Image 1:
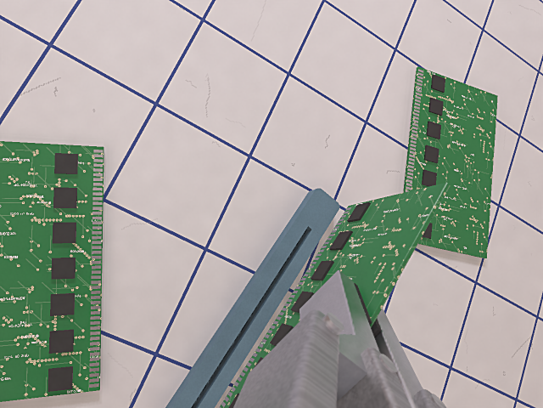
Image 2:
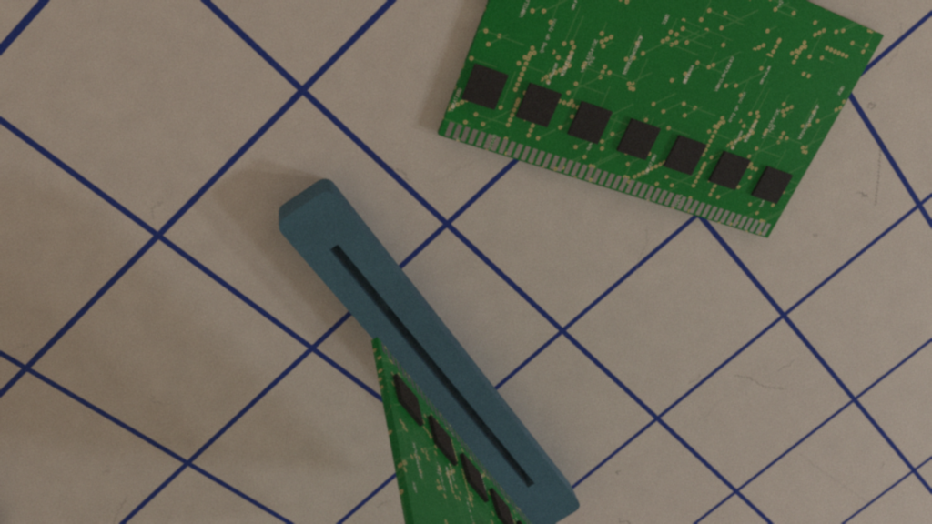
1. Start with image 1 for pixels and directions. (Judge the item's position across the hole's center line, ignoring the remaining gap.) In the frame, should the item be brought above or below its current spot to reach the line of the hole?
Below
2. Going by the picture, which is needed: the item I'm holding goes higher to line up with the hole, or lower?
lower
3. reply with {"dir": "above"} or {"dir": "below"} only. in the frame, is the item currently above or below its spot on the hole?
{"dir": "above"}
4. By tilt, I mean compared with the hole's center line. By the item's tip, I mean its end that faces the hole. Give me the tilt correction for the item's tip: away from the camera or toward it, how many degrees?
Away from the camera, 2°
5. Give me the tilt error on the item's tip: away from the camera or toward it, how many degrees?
Toward the camera, 2°
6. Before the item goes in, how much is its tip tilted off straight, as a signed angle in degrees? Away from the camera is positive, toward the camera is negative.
-2°
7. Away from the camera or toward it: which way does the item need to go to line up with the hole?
toward
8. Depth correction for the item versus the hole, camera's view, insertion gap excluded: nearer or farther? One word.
nearer
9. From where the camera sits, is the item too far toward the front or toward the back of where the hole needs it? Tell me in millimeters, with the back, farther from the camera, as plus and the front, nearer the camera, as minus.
+4 mm
